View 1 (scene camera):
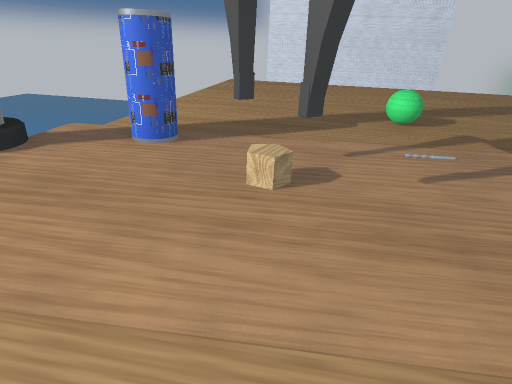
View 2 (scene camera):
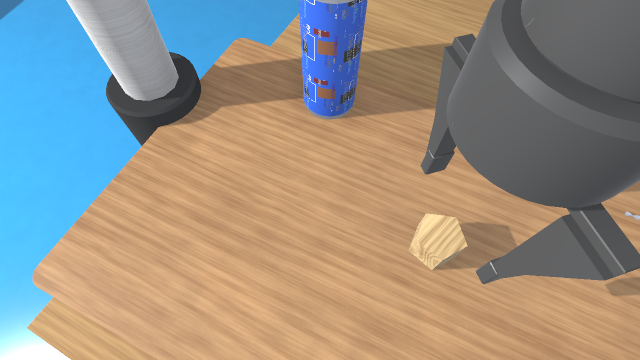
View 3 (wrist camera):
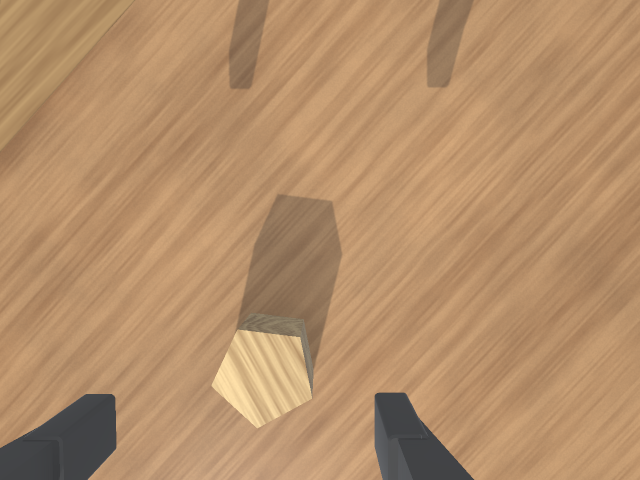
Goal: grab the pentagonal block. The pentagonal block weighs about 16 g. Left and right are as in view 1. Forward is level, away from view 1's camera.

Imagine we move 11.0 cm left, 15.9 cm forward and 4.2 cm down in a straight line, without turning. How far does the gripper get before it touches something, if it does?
About 13.1 cm
